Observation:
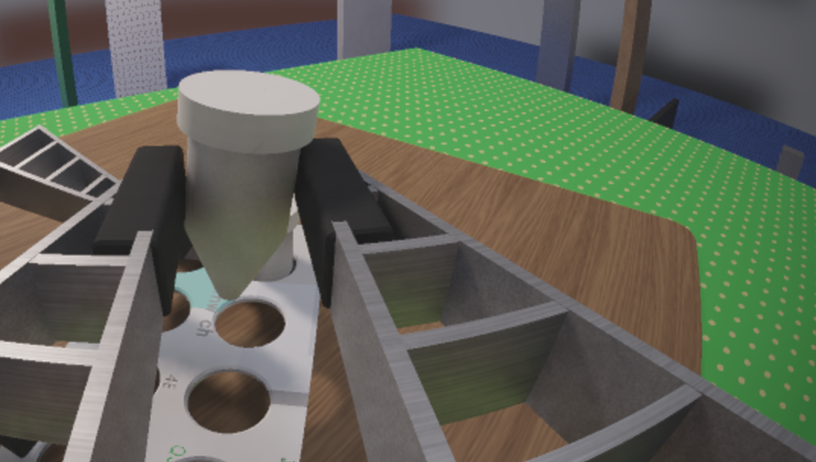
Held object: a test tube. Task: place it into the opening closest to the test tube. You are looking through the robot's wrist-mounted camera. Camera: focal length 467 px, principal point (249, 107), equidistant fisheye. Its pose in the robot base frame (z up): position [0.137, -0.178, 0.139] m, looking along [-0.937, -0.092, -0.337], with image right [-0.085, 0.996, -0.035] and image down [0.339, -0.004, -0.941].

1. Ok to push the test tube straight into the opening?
Not yet. Tilt the test tube's tail end 8° left, pivoting on its bottom. Shift the test tube 2.8 mm left. Then slide it straight in.

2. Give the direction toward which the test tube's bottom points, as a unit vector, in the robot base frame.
[0.02, -0.13, -0.99]

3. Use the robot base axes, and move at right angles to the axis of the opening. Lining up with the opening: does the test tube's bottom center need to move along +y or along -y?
-y

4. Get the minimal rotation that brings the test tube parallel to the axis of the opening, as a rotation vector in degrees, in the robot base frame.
[8, 1, 0]

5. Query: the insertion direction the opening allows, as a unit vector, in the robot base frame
[0.00, 0.00, -1.00]

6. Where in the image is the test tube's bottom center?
(228, 292)

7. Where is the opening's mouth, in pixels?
(228, 398)

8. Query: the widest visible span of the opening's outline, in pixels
84 px

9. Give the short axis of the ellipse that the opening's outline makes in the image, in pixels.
65 px

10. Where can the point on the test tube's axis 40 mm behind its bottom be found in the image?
(245, 133)

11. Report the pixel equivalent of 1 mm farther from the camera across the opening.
2.7

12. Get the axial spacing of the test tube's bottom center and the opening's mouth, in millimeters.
43.5 mm

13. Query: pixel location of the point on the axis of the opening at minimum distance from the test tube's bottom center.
(216, 292)

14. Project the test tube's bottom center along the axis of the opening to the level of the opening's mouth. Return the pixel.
(238, 398)
